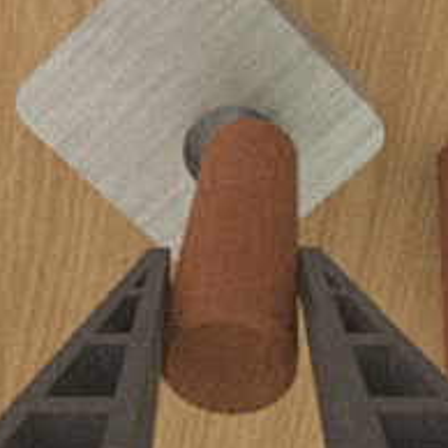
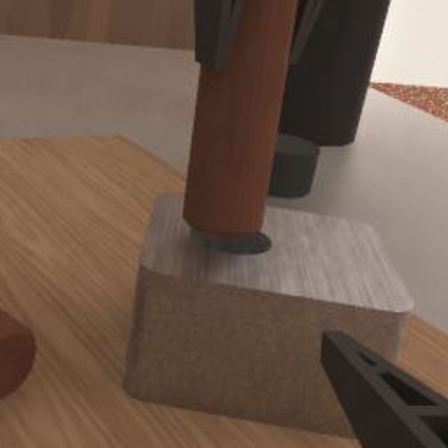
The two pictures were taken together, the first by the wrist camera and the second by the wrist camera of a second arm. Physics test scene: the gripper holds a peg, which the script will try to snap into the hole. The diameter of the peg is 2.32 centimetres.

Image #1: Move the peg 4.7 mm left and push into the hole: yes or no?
No. Swing the peg's tail end 3 deg right and 6 deg closer to the camera, pivoting on its leading end. Then make that move, and guide it straight in.
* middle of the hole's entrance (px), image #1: (232, 152)
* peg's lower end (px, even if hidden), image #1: (251, 159)
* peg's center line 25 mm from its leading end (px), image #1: (245, 211)
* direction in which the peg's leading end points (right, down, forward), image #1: [0.09, -0.44, 0.89]
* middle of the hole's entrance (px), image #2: (230, 236)
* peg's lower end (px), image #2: (221, 227)
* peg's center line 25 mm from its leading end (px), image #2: (233, 141)
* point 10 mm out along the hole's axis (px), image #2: (237, 205)
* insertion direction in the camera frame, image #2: [-0.12, 0.90, 0.42]
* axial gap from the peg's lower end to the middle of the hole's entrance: 3.8 mm
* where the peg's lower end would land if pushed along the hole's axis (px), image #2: (218, 239)
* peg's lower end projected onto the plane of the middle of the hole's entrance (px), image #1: (251, 153)
